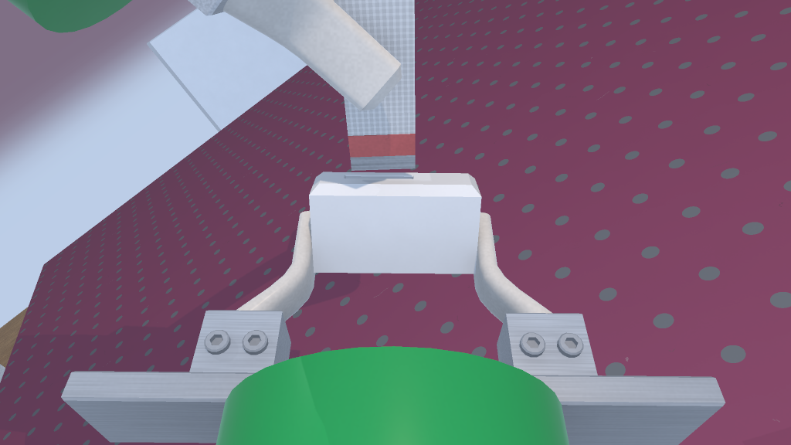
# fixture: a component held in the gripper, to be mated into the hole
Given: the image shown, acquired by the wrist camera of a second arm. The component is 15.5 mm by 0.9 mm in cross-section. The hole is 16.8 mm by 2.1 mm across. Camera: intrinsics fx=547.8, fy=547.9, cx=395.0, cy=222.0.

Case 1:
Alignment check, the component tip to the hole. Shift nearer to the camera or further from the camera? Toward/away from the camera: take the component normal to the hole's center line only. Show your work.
Tip at x=383, y=168, hole at x=379, y=176
Gap along the axis ≈ 2.7 mm
Pushed straight in, it lands at x=383, y=178
Its miss has a component of 2.0 px nearer to the camera
Scale that way ≈ 1.42 px/mm
Offset = 2.0 / 1.42 = 1.4 mm
So: further
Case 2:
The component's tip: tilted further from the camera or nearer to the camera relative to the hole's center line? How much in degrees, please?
further, 18 degrees
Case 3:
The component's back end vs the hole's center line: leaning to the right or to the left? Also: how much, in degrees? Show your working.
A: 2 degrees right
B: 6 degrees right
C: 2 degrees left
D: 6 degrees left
Tip at x=383, y=168
30 mm back along its center line: x=377, y=53
If it were straight, that would be at x=383, y=39
The difference has a component of 6.2 px to the left
At about 4.68 px/mm, that's 6.2 / 4.68 = 1.3 mm
Its back end leans asin(1.3 / 30) = 2° that way, so its tip points to the right
So: C
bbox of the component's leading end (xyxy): [351, 166, 415, 170]
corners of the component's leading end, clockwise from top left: x=351, y=168, x=415, y=166, x=415, y=168, x=351, y=170
